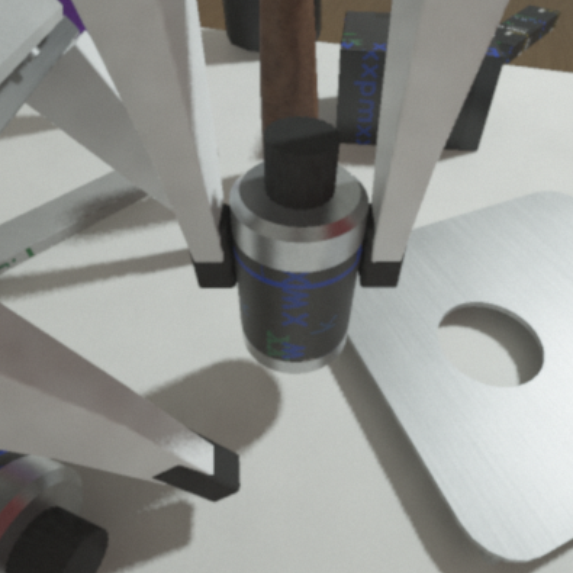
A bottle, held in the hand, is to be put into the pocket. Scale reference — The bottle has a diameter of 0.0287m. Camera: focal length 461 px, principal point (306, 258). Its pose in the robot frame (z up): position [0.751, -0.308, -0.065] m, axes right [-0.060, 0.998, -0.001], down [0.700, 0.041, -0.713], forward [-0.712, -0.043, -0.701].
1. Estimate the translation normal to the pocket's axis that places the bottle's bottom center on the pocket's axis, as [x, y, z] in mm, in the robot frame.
[-8.4, 58.2, 0.0]
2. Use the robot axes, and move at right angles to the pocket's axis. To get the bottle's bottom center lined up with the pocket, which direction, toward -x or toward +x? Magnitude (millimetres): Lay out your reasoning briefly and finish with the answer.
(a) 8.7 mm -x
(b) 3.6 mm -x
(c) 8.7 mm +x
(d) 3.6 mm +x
Move to the right ≈ 54.2 mm, along [0.25, 0.97, 0.00]
Move away from the viewer ≈ 22.9 mm, along [-0.97, 0.25, 0.00]
x: 54.2 × 0.25 + 22.9 × -0.97 = -8.7 mm
Answer: a
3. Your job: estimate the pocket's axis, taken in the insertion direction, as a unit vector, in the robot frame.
[0.00, 0.00, -1.00]
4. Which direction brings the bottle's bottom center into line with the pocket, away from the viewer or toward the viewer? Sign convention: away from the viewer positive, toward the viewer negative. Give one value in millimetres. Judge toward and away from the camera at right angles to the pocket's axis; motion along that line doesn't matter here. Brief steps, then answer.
Bottom at (294, 332), pocket at (490, 341)
Gap along the axis ≈ 11.0 mm
Pushed straight in, it lands at (295, 355)
Its miss has a component of 62.9 px toward the viewer
Scale that way ≈ 2.75 px/mm
Offset = 62.9 / 2.75 = 22.9 mm
Answer: 22.9
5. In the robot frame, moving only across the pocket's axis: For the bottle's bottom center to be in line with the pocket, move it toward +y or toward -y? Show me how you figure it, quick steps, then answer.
Move to the right ≈ 54.2 mm, along [0.25, 0.97, 0.00]
Move away from the viewer ≈ 22.9 mm, along [-0.97, 0.25, 0.00]
y: 54.2 × 0.97 + 22.9 × 0.25 = 58.3 mm
Answer: +y
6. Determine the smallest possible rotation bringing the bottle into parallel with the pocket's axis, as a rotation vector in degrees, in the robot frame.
[2, 0, 0]
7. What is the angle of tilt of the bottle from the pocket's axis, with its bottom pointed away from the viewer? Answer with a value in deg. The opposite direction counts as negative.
-1
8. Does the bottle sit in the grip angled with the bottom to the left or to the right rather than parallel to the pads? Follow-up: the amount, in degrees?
2° left
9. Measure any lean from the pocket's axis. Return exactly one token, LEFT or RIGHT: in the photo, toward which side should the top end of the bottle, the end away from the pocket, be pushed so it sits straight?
LEFT
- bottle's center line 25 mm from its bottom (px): (296, 269)
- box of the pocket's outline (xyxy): [437, 301, 544, 387]
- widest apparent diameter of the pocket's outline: 113 px
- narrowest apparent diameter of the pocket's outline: 78 px
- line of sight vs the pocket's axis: 41°
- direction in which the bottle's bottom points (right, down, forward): [-0.04, 0.71, 0.70]
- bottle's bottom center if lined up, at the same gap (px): (500, 318)
